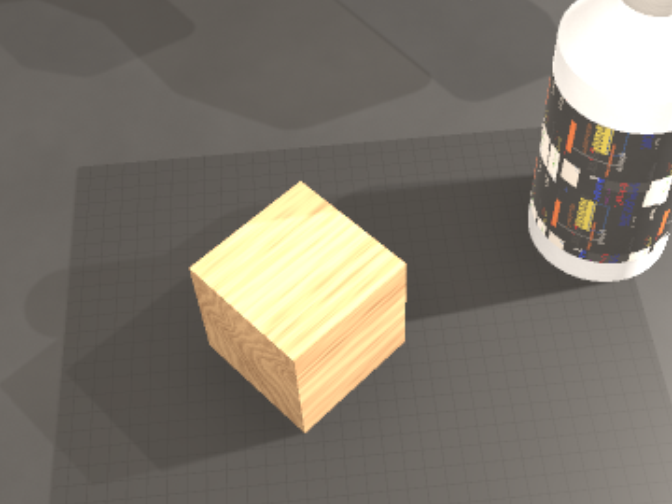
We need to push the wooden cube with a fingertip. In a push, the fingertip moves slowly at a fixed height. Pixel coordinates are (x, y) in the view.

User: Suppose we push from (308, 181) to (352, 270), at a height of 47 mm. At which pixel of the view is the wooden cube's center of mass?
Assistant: (302, 306)

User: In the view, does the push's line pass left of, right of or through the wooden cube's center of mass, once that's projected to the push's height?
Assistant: Right of it

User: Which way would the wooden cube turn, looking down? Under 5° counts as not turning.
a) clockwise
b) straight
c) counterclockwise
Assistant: a
